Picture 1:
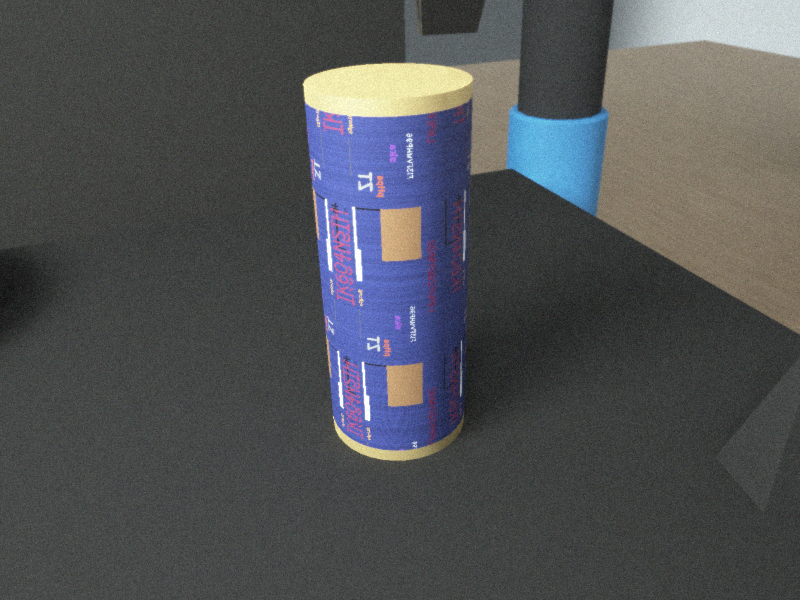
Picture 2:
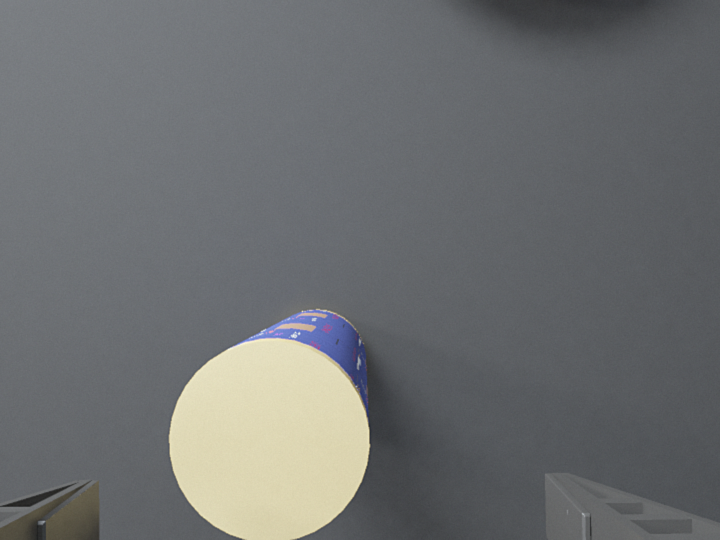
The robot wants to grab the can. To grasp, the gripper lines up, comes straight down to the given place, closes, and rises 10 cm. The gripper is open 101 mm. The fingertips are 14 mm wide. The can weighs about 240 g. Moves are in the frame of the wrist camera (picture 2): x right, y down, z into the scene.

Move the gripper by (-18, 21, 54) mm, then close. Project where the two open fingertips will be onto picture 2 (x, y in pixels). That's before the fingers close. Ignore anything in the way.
(130, 496) and (430, 491)

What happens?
It slips out as the fingers close.

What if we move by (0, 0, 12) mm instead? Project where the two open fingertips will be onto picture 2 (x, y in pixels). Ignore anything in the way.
(125, 487) and (526, 481)

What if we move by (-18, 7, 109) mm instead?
(188, 407) and (413, 404)

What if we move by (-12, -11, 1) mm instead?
(50, 462) and (491, 455)
